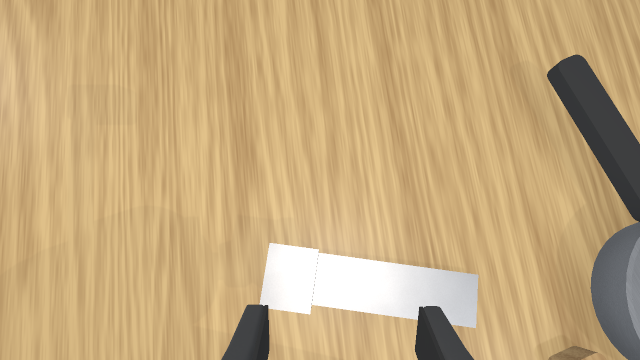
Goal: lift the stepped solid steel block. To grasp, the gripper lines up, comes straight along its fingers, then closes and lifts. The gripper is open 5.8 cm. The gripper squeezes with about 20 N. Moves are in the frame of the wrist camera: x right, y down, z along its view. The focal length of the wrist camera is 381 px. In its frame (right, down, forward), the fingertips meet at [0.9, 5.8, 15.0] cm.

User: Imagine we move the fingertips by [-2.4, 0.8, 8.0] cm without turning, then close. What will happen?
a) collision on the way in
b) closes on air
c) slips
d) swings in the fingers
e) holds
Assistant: e

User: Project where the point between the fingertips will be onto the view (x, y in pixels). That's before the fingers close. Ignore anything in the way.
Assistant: [295, 290]
